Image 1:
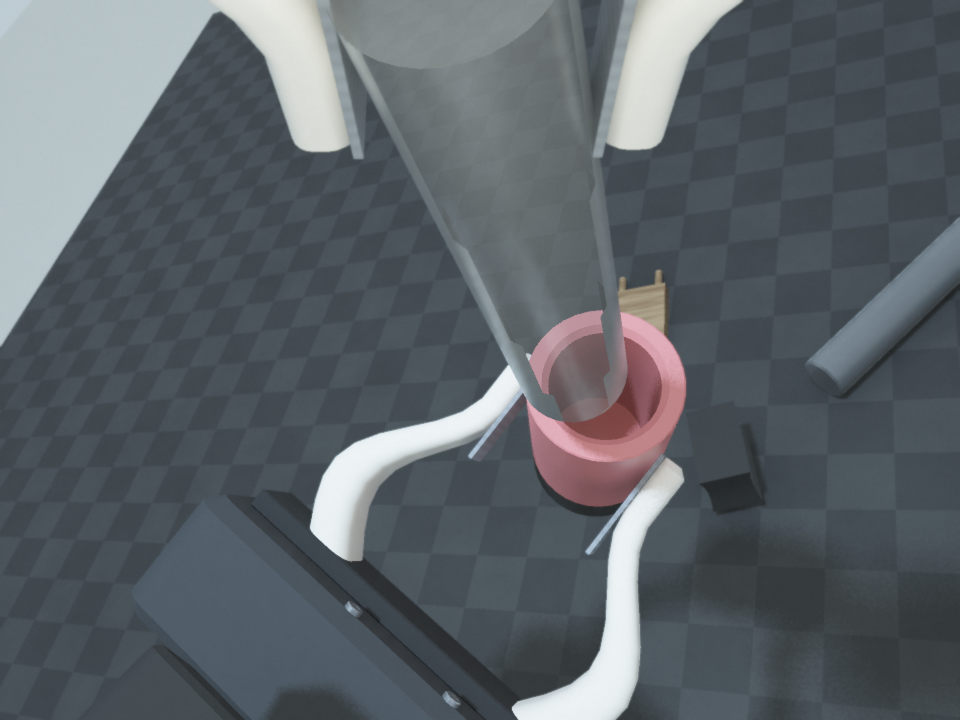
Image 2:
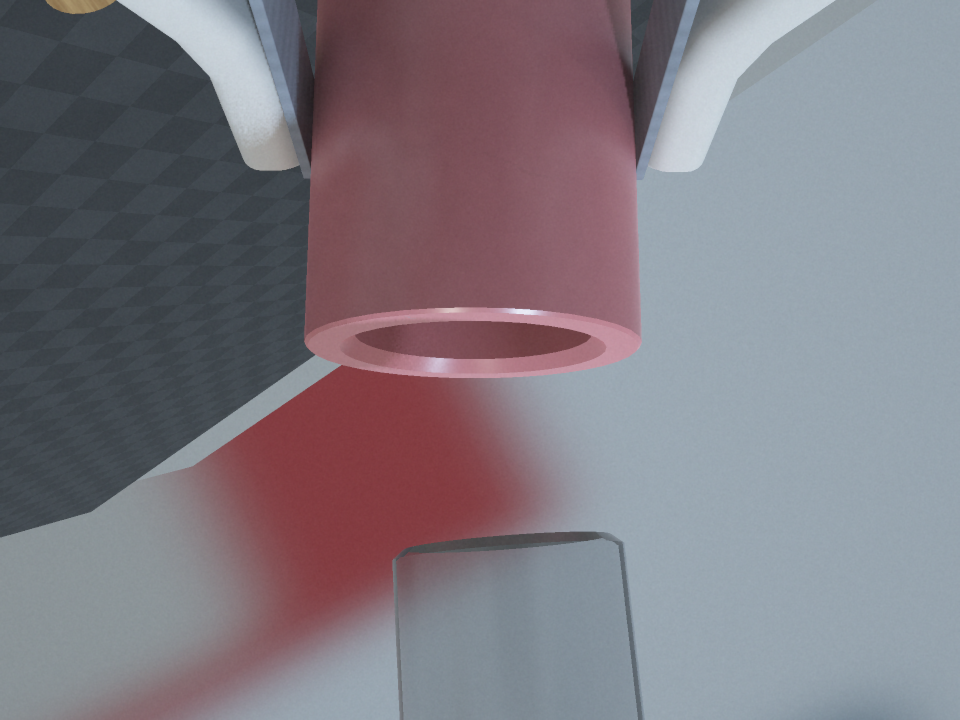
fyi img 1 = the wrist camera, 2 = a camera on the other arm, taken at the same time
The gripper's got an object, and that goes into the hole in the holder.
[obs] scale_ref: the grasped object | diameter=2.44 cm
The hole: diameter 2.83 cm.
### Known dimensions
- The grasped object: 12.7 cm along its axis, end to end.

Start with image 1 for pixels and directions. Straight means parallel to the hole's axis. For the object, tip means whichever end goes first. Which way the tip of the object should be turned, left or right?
It should be turned to the left.

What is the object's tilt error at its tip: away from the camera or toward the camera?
The tip is off by 2° away from the camera.

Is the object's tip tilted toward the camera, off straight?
No.

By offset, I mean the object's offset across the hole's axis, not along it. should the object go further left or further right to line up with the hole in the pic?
further right

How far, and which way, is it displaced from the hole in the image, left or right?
7.8 mm left

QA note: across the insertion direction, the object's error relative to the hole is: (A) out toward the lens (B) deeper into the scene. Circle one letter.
A

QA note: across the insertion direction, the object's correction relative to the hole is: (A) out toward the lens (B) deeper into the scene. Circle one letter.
B

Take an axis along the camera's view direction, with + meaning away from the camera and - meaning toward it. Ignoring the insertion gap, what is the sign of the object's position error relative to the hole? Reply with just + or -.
-
